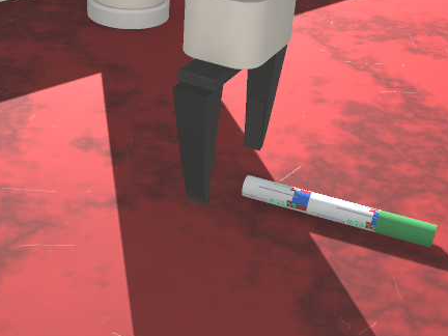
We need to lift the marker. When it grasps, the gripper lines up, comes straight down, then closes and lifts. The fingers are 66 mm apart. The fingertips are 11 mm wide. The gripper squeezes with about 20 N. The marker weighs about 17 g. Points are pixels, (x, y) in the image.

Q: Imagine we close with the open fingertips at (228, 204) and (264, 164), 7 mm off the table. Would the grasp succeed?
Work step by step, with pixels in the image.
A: Way in: clear.
The fingers overlap it by 9 mm from their tips.
Width at the pads: 15 mm
Once gripped, the pads press on it head-on.
Weight: about 17 g
Center of mass: (337, 210), 69 mm horizontally from the middle of where it's gripped
The pads can hold that.
Answer: Yes
